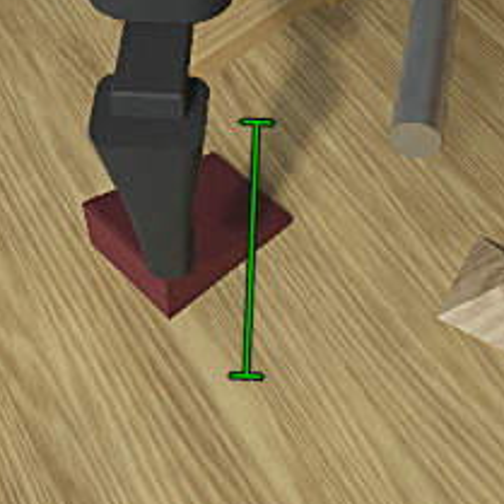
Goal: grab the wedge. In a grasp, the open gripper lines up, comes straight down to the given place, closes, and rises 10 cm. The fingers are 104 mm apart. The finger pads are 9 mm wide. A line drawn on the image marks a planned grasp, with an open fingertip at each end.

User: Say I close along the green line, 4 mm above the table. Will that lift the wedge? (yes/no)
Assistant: no
